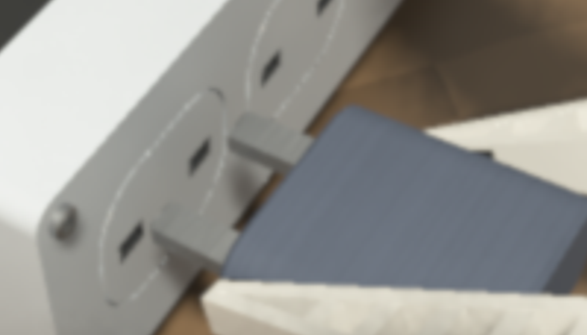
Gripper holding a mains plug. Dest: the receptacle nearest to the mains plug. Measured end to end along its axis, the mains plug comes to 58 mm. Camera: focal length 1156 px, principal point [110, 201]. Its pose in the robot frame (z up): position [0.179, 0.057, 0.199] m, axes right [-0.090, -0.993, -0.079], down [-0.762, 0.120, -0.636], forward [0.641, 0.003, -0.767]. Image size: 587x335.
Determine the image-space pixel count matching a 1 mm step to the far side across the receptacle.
2.1
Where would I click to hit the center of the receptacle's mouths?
[166, 198]
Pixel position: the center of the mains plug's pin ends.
[199, 174]
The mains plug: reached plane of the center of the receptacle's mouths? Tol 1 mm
no
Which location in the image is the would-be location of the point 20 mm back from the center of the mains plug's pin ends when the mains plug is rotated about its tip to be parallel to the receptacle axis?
[307, 222]
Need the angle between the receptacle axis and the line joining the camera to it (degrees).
68
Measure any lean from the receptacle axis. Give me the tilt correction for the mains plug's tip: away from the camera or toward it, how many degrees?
Toward the camera, 6°
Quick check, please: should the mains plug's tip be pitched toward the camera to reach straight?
Yes
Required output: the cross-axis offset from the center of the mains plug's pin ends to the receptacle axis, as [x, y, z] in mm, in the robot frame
[-0.6, 0.5, -9.3]
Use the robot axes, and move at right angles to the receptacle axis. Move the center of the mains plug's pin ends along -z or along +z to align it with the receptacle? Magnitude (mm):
9 mm -z
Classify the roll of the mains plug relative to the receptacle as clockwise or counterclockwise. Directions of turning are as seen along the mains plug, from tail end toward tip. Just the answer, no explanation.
counterclockwise
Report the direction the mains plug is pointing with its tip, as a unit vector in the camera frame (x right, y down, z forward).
[-0.78, -0.39, 0.49]
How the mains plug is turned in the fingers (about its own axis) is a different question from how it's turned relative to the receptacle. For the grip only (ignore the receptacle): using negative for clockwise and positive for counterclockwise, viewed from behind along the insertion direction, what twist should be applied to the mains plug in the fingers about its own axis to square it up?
-18°
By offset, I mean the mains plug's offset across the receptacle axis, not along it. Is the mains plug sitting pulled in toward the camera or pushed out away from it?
Pulled in toward the camera, 7 mm.
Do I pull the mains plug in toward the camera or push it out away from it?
Push it out away from the camera, 7 mm.
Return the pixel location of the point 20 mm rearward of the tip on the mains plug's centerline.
[303, 222]
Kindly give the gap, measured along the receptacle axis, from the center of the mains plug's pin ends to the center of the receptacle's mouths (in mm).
6
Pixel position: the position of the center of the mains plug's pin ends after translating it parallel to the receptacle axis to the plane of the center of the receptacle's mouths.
[166, 159]
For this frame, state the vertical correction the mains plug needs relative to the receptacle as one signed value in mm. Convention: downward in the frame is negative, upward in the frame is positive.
-6 mm
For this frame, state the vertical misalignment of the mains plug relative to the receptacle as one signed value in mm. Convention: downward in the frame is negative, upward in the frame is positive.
+6 mm
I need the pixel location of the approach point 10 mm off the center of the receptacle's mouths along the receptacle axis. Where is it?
[216, 220]
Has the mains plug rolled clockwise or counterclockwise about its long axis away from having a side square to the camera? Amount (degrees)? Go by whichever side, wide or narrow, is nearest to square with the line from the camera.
32 degrees clockwise
